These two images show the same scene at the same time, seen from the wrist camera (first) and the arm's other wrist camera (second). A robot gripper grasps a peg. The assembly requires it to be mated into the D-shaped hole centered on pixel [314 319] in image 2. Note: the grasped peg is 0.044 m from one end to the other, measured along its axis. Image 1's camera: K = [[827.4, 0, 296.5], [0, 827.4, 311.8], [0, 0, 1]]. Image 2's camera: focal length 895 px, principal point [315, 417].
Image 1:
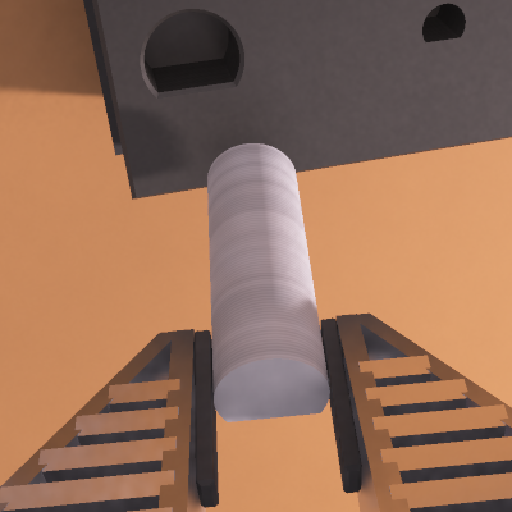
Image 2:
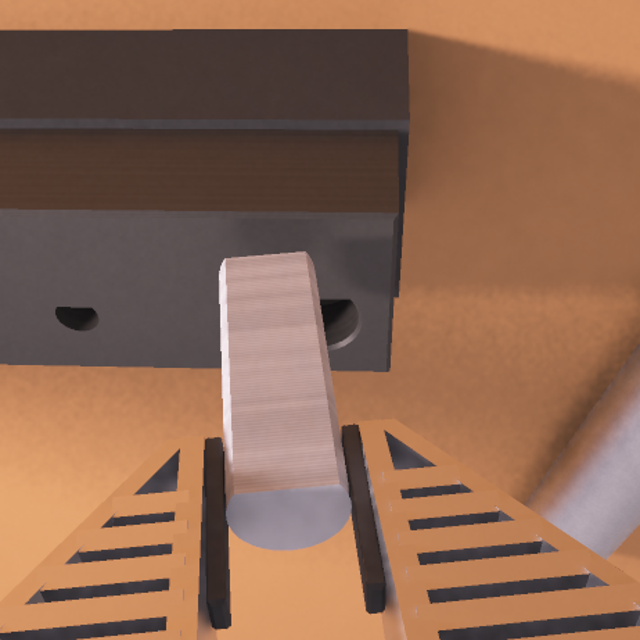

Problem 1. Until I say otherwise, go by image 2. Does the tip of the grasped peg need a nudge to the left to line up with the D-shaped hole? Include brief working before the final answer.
Tip at [267, 277], D-shaped hole at [314, 319]
Gap along the axis ≈ 8.3 mm
Pushed straight in, it lands at [271, 240]
Its miss has a component of 49.9 px to the left
Scale that way ≈ 6.23 px/mm
Offset = 49.9 / 6.23 = 8.0 mm
So: No
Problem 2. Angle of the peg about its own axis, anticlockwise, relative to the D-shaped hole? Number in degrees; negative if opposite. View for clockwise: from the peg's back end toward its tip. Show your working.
Across its tip, its midline runs from [219, 281] to [315, 273]
Matched to the D-shaped hole, that would run from [219, 281] to [315, 273]
So it's rolled about 0°
So: 0
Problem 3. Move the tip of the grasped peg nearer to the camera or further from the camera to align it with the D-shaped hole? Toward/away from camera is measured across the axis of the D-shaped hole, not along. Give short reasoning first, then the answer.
Image 2: tip at [267, 277], D-shaped hole at [314, 319]
Image 1: tip at [252, 181], D-shaped hole at [193, 61]
Let g be the gap along the axis, d the offset away from image 2's camera, and s the offset to the right in image 2
s ≈ -8.0 mm
In image 2 it looks -5.7 mm out along the axis: 0.72 g + 0.69 d + 0.03 s = -5.7
In image 1 it looks 20.0 mm out along the axis: 0.37 g - 0.88 d - 0.31 s = 20.0
Solving: g = 8.2 mm, d = -16.5 mm
So: Further
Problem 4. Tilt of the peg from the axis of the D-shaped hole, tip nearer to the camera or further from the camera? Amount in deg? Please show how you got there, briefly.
If it were straight, the peg would be seen about 44° from end-on
It's seen about 36° from end-on
Its back end leans 44 - 36 = 8° nearer to the camera, so its tip points further from the camera
So: 8° further
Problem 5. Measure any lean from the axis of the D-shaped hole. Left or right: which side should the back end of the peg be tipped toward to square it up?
Left
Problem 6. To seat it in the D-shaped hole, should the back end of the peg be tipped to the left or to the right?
left
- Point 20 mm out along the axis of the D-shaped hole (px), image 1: [213, 116]
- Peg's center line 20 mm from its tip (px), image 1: [259, 264]
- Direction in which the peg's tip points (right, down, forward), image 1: [-0.09, -0.71, 0.70]
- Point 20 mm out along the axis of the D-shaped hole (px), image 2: [308, 413]
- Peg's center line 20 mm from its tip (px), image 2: [275, 368]
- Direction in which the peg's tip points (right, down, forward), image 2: [-0.09, -0.71, 0.70]
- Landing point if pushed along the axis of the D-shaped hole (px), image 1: [242, 157]
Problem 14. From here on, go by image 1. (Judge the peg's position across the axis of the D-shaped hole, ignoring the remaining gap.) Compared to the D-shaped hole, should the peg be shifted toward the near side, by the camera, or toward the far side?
Toward the near side, 18.3 mm.
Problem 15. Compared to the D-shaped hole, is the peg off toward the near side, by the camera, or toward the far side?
Toward the far side, 18.3 mm.
